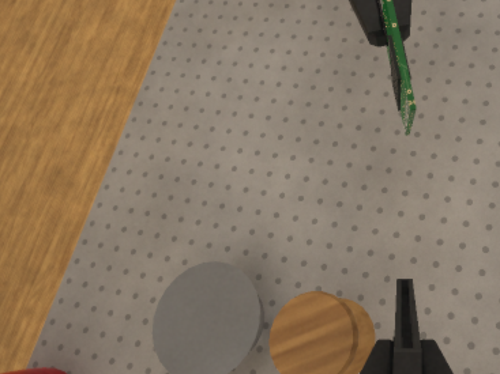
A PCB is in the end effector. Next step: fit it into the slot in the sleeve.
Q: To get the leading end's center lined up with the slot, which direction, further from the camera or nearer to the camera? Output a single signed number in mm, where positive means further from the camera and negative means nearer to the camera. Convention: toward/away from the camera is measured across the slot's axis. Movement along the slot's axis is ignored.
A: -2
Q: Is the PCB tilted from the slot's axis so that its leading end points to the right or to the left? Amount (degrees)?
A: 12.5 degrees right
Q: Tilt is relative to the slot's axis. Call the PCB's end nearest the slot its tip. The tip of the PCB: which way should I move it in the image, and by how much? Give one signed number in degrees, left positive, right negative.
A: 12.5°
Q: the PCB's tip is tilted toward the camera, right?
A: no
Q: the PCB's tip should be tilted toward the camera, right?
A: yes
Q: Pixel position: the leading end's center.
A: (409, 126)
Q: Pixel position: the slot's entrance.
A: (405, 304)
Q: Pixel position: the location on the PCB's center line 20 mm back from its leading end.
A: (396, 65)
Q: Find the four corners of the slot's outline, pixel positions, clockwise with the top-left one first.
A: (401, 279), (407, 279), (412, 346), (402, 346)
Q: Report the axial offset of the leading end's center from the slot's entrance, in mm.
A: 57
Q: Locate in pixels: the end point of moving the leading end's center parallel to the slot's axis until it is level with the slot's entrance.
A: (409, 302)
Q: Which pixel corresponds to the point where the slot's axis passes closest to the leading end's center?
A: (405, 125)
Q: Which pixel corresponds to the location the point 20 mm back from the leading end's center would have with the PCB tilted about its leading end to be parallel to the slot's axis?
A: (409, 64)
